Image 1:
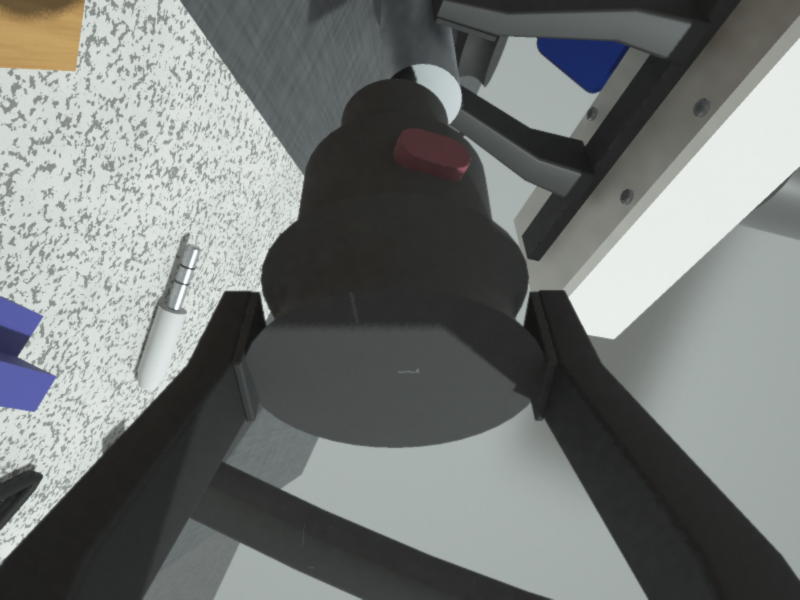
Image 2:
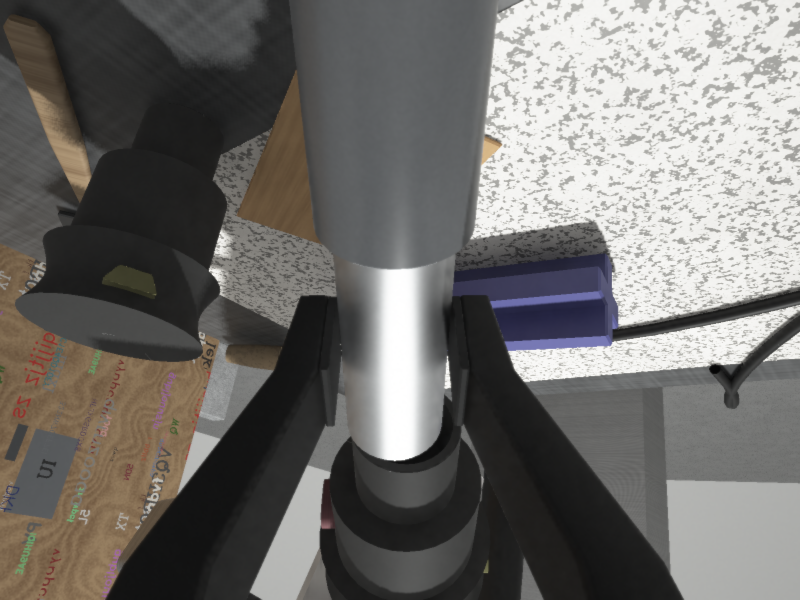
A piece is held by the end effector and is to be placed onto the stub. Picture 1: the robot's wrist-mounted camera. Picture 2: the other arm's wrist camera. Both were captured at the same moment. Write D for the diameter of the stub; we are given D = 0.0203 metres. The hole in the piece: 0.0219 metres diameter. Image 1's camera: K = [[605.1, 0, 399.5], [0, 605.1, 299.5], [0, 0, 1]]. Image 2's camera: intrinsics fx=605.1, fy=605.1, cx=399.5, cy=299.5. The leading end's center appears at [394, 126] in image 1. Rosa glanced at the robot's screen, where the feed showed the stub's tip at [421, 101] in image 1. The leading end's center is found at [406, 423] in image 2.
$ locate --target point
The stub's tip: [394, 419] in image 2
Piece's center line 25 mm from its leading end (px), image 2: [405, 480]

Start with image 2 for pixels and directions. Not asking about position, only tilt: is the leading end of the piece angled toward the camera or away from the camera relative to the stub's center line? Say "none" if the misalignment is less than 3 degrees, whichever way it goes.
none

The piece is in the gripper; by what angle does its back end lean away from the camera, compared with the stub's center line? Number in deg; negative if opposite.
1
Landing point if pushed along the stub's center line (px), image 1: [394, 103]
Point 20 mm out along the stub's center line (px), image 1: [425, 151]
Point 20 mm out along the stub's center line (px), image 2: [394, 471]

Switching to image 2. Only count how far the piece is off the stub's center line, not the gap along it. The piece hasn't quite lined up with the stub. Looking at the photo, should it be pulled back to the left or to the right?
It should be pulled back to the left.
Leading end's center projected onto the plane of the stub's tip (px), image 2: [406, 396]

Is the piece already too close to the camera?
No

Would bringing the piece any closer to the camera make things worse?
No
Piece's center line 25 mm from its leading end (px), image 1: [394, 196]

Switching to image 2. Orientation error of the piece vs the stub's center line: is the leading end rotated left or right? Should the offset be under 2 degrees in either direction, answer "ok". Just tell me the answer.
ok
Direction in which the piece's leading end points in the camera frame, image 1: [-0.01, -0.78, 0.63]
